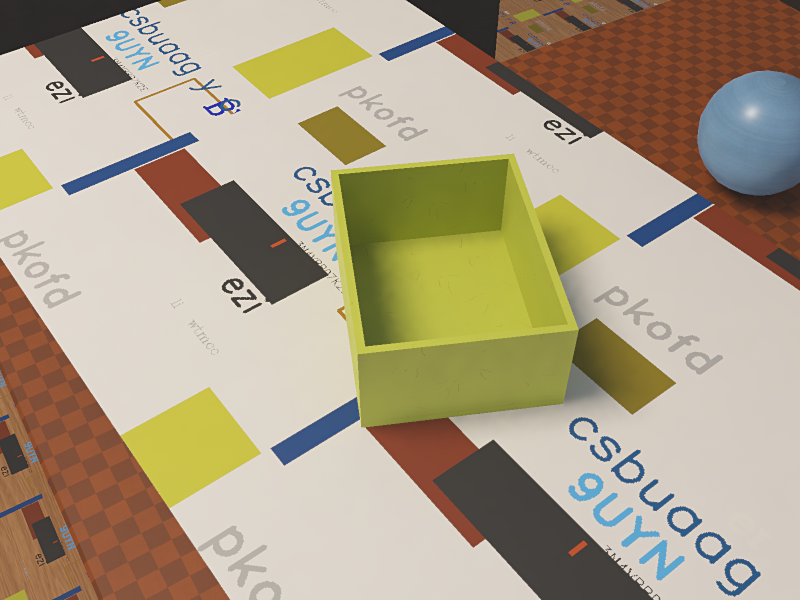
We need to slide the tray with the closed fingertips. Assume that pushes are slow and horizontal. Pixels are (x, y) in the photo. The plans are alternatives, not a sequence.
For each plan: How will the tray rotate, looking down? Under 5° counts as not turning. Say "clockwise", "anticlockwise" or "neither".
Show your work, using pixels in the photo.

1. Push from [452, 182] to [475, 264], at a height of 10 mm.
Center of mass: [441, 291]
Looking along the push, its line passes 25 mm left of the center of mass.
Pushing on the left turns it clockwise.
Answer: clockwise

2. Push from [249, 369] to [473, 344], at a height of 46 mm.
Center of mass: [441, 291]
Looking along the push, its line passes 59 mm right of the center of mass.
Pushing on the right turns it counterclockwise.
Answer: anticlockwise

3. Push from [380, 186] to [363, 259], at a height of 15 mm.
Center of mass: [441, 291]
Looking along the push, its line passes 47 mm right of the center of mass.
Pushing on the right turns it counterclockwise.
Answer: anticlockwise
